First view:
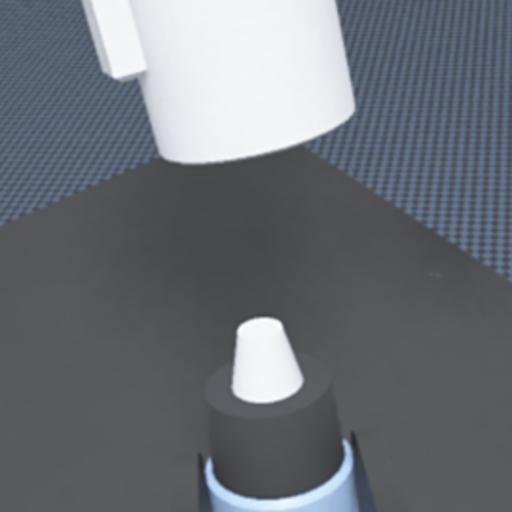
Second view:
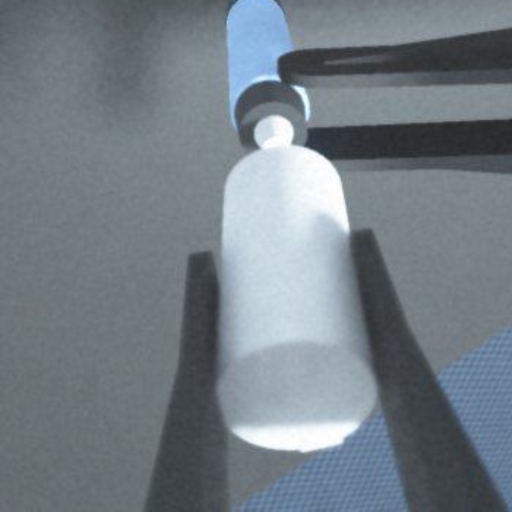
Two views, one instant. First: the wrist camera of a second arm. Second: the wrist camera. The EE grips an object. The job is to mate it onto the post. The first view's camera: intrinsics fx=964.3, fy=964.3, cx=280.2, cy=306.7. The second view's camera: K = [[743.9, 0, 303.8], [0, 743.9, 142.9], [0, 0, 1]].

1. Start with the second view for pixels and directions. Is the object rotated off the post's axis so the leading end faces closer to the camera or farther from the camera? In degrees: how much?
closer, 5.3°
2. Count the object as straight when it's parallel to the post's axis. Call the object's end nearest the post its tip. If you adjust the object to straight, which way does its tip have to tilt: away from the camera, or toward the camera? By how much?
Away from the camera, 5.3 degrees
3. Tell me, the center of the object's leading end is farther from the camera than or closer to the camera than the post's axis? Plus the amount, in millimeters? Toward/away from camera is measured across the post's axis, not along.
closer, 2.1 mm
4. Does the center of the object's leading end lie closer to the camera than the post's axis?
yes
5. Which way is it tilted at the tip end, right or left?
right
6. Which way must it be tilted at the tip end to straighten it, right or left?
left
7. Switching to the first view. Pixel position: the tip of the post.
(259, 329)
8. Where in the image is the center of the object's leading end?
(257, 130)
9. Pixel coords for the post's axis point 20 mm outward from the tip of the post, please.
(228, 110)
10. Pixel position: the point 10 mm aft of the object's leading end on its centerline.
(228, 6)
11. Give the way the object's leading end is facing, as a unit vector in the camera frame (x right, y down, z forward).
[0.22, 0.89, 0.41]
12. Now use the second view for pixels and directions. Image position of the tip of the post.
(275, 148)
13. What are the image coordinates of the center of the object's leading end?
(283, 193)
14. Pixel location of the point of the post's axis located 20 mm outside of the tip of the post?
(285, 213)
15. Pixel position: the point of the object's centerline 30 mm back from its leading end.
(293, 358)
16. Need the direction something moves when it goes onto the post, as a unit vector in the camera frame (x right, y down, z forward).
[-0.10, -0.44, 0.89]
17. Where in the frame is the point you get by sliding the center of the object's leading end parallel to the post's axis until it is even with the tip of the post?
(274, 137)
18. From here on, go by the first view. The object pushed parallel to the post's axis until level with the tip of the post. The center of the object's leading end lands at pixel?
(282, 324)
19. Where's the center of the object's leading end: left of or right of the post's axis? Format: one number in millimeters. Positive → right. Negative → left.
2.1
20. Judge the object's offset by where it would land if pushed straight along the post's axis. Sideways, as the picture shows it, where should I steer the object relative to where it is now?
Further left
